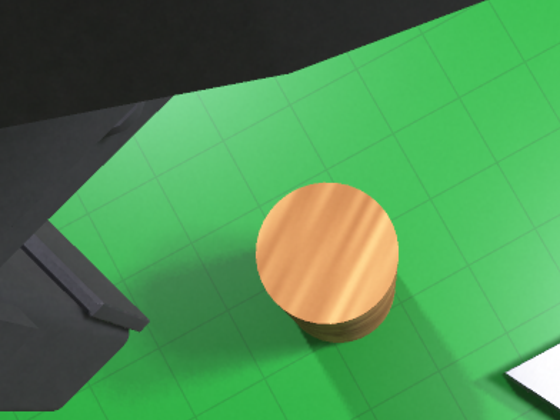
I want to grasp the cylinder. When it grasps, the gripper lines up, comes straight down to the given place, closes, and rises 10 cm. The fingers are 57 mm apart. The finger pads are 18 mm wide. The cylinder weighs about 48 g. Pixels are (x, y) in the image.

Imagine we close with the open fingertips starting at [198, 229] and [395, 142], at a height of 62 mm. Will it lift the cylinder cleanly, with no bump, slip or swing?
No.
